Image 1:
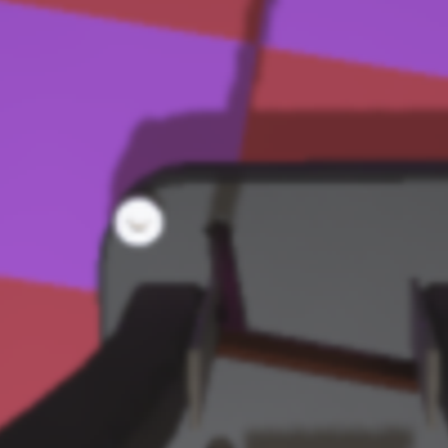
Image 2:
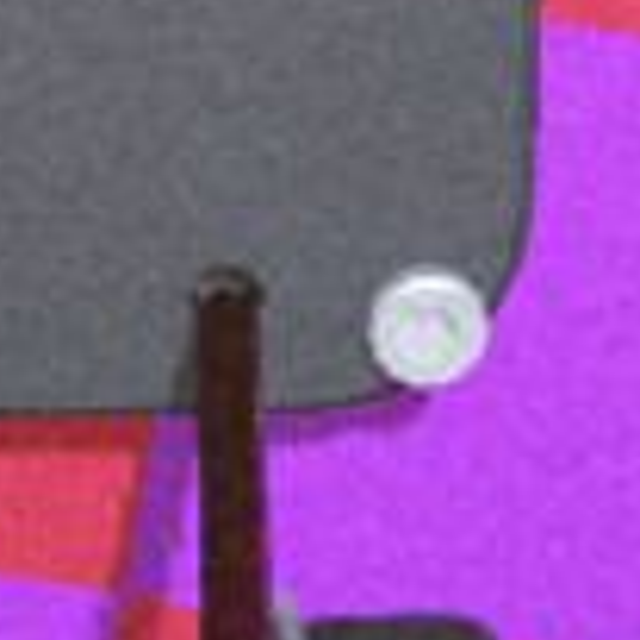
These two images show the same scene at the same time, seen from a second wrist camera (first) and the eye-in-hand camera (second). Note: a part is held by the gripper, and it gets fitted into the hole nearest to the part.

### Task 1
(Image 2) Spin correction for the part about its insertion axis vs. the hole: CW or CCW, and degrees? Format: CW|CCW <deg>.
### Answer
CCW 12
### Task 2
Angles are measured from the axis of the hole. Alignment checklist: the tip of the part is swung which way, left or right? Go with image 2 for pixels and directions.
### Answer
right
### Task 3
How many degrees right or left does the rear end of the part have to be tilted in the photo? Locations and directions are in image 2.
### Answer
3° right.
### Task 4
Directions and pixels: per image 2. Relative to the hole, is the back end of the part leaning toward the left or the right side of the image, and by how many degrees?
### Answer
Toward the left side, 3 degrees
